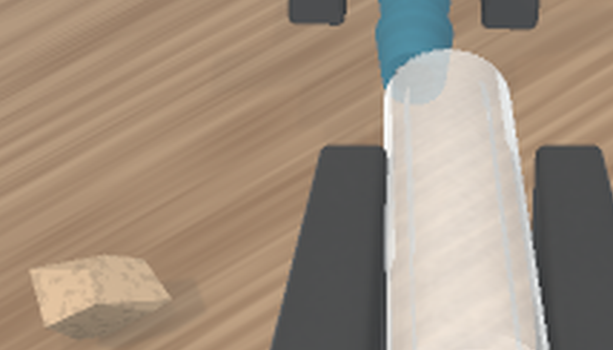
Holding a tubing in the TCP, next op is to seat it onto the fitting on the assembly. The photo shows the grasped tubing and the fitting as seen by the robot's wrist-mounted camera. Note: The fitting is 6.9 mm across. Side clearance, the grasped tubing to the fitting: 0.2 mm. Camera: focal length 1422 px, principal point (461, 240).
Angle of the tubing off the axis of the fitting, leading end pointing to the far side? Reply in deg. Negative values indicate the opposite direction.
4

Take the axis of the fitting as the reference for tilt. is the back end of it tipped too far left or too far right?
right

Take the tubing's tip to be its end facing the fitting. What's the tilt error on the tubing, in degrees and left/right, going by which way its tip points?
2° left

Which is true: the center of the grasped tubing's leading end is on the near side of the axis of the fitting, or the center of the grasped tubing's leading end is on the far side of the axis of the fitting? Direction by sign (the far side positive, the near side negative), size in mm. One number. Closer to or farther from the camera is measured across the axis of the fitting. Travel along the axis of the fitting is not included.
2

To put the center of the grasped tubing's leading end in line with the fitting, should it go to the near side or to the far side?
Near side
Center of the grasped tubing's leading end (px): (446, 103)
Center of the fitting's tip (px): (414, 79)
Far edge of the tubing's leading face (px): (446, 156)
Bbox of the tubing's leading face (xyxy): [383, 47, 509, 156]
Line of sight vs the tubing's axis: 31°
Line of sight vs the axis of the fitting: 34°
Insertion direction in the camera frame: [-0.02, -0.65, 0.76]
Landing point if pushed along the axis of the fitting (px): (446, 99)
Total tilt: 5°
